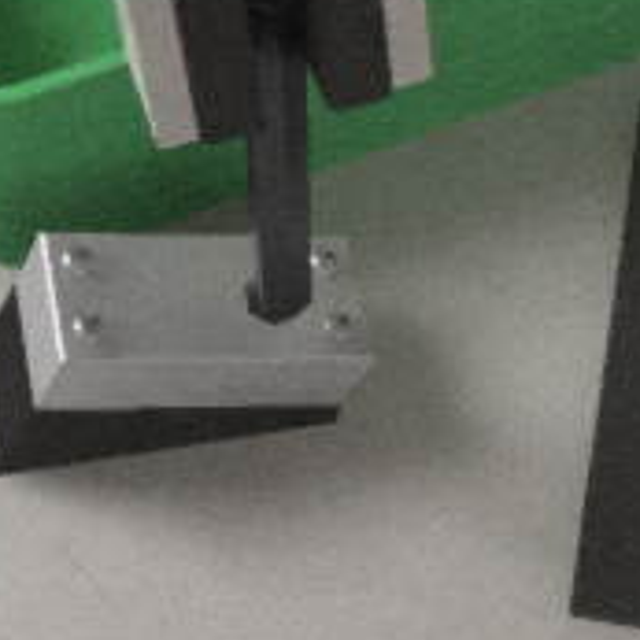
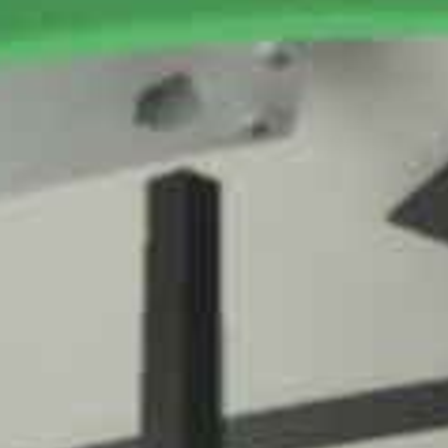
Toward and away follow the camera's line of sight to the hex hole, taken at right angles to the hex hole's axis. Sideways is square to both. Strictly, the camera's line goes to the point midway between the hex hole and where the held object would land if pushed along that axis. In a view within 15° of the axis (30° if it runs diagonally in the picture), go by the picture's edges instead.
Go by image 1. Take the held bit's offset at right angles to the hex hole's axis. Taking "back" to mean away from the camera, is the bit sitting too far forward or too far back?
too far forward

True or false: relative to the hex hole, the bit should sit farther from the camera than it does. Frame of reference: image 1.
True

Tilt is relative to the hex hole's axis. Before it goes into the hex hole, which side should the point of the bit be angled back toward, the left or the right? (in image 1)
It should be angled back toward the left.

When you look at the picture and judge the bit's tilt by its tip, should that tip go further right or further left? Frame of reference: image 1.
The tip should go further left.

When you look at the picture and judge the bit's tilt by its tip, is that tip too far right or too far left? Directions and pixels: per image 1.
The tip is too far right.

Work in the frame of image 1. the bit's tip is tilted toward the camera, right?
no
